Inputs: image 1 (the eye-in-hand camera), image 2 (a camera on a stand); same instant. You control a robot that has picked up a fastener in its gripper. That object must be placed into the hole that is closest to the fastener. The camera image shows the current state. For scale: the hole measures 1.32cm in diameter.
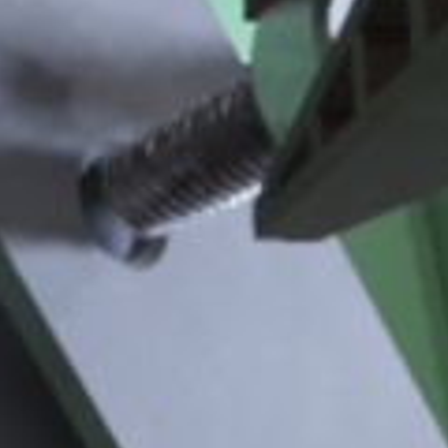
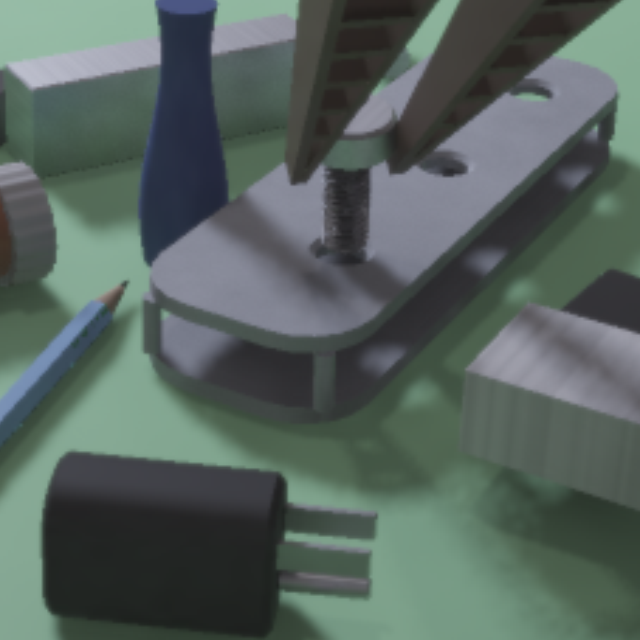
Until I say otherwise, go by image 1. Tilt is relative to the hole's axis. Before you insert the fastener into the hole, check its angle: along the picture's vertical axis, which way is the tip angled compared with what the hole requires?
Down
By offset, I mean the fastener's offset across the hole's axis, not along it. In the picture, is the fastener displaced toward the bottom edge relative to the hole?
No
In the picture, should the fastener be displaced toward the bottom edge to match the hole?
Yes
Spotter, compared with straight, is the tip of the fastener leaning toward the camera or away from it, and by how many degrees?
Away from the camera, 3°
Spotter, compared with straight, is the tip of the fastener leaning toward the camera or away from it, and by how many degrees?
Away from the camera, 3°
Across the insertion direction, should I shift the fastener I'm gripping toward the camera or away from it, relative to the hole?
I should shift it away from the camera.
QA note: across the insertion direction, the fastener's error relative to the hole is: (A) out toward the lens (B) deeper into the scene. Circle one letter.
A
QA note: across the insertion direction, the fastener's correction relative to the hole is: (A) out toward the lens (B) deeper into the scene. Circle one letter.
B
